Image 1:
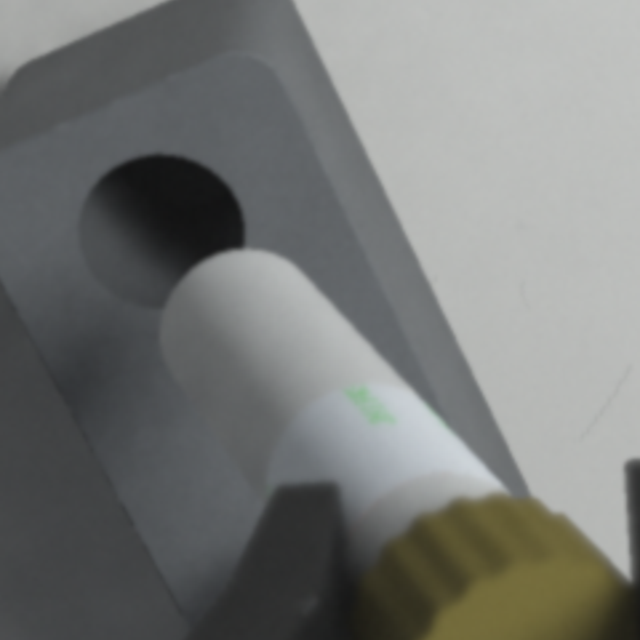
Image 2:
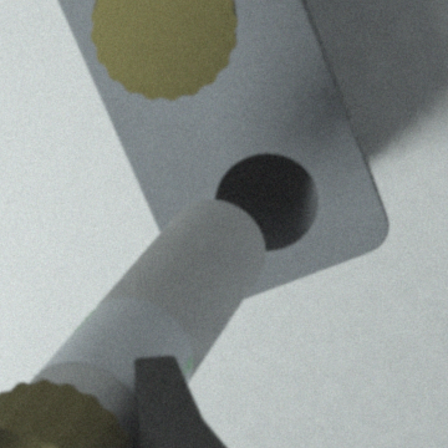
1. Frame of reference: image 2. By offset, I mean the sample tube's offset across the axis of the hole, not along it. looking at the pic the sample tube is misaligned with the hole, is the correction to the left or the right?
to the right
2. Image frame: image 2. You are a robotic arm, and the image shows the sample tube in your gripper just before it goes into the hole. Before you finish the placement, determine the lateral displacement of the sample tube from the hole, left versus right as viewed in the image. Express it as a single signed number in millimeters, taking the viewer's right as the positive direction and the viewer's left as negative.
-8.6 mm
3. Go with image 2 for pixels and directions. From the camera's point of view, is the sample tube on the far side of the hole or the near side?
The near side
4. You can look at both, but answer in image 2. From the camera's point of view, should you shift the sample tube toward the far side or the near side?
The far side
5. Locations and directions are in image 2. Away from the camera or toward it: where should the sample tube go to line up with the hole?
Away from it
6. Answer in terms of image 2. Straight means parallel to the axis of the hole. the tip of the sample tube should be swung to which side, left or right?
left
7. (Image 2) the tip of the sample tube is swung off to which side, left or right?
right
